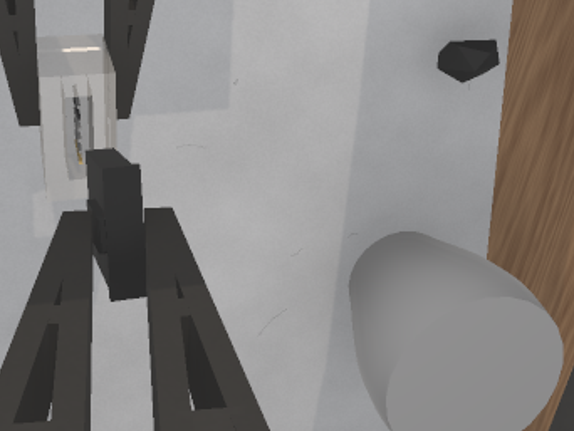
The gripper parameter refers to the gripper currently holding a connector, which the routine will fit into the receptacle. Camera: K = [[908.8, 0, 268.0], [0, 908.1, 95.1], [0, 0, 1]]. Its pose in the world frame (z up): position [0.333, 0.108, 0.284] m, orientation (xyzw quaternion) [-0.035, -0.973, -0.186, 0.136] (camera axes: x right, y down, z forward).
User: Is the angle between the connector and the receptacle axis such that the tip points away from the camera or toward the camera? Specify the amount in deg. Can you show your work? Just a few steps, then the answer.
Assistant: If it were straight, the connector would be seen about 31° from end-on
It's seen about 12° from end-on
Its rear end leans 31 - 12 = 19° toward the camera, so its tip points away from the camera
=> 19° away

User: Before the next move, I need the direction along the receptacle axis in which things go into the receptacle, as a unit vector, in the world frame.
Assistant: [-0.01, -0.06, -1.00]

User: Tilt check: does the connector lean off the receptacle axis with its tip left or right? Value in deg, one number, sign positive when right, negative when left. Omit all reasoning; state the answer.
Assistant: -4

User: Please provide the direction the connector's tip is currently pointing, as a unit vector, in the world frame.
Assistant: [0.03, 0.30, -0.95]

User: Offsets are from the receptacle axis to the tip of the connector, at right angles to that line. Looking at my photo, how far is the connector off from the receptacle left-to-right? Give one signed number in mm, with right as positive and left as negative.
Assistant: +1.6 mm

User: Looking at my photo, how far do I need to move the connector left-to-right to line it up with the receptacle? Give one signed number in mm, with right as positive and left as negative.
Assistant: -1.6 mm

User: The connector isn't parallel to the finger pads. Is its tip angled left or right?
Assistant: Left

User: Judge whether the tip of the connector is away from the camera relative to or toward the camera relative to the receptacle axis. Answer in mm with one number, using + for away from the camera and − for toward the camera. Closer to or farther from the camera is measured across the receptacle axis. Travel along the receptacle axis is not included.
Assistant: +0.3
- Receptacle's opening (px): (80, 138)
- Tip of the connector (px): (102, 199)
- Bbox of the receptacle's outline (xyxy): [65, 95, 95, 180]
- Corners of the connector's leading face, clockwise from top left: (84, 150), (113, 147), (120, 248), (91, 252)
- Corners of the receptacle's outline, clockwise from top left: (65, 97), (92, 95), (95, 177), (68, 180)
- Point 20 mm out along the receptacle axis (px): (90, 188)

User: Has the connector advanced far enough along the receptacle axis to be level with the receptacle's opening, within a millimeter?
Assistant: No
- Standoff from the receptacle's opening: 24.2 mm
